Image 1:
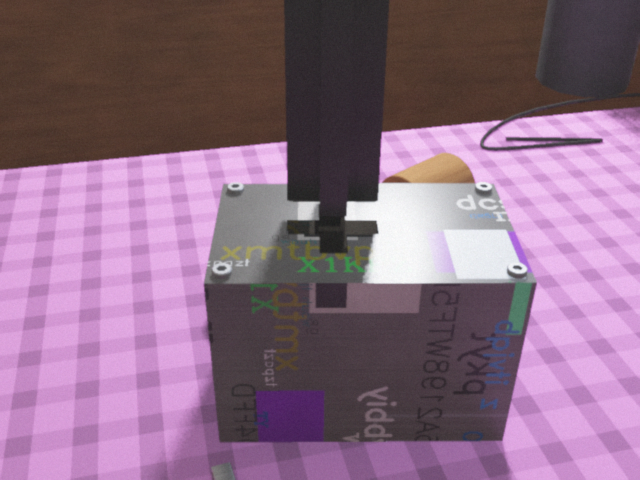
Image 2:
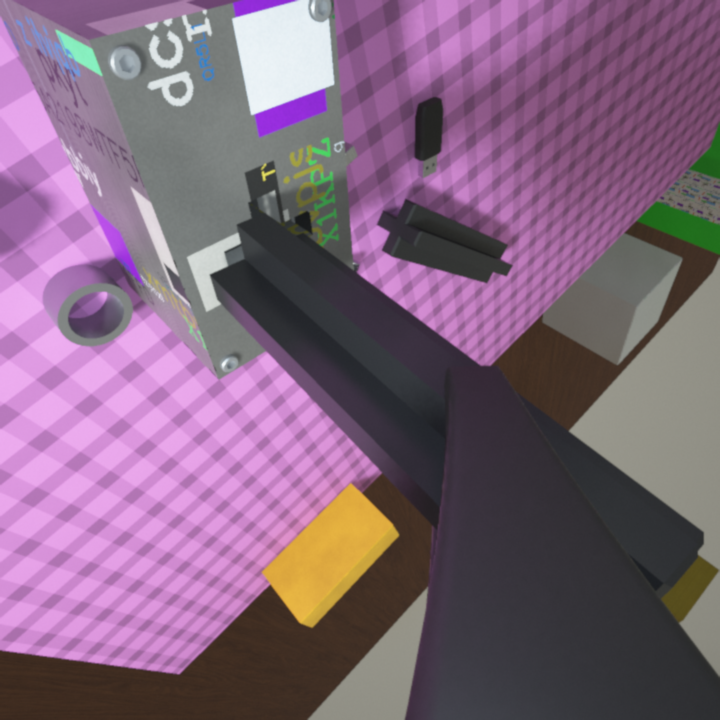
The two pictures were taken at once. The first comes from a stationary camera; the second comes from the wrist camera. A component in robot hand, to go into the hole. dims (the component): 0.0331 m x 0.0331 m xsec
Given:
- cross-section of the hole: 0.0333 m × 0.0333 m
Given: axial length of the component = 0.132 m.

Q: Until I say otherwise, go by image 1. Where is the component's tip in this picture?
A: (332, 197)
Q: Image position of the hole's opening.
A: (332, 227)
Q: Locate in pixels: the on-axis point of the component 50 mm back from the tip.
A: (335, 64)
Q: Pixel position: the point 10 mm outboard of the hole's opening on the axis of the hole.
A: (333, 203)
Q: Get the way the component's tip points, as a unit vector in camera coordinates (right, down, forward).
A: [-0.01, 0.86, 0.51]
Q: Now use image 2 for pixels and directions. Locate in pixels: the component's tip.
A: (259, 263)
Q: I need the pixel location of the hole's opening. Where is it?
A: (271, 242)
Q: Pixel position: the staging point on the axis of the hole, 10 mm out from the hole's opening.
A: (289, 255)
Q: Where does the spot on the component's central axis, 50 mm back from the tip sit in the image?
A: (357, 350)
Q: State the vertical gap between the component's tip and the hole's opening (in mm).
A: 7 mm
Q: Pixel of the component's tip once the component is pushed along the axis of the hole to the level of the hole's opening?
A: (246, 254)
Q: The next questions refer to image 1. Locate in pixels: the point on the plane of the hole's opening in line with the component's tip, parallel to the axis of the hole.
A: (332, 213)
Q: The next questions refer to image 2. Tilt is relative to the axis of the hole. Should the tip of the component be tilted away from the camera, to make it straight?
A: No
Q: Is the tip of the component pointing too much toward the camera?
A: No
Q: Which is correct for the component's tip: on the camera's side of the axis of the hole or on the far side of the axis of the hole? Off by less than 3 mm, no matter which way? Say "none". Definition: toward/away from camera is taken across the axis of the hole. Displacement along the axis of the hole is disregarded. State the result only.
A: camera's side
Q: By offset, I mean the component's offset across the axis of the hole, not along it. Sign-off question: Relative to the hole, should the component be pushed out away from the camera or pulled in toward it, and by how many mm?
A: Out away from the camera, 5 mm
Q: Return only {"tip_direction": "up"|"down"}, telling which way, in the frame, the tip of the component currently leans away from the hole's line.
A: {"tip_direction": "up"}
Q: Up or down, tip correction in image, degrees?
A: Down 3°
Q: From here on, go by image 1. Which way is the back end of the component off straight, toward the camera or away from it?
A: Away from the camera, by 3°.
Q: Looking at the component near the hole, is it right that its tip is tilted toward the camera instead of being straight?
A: Yes
